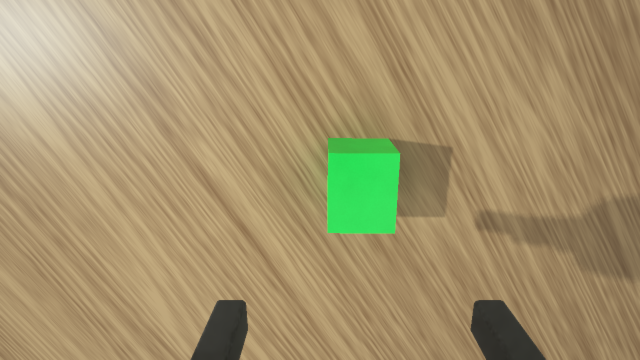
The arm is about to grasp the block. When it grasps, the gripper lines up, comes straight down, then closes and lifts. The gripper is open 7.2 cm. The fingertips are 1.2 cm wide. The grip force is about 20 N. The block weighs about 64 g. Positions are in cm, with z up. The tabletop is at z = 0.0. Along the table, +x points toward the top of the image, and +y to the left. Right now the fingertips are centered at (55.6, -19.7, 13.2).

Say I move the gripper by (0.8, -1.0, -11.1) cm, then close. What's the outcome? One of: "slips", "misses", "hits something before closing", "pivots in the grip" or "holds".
holds

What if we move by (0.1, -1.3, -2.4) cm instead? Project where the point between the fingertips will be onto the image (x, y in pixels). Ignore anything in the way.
(388, 273)

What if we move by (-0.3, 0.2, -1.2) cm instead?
(351, 299)
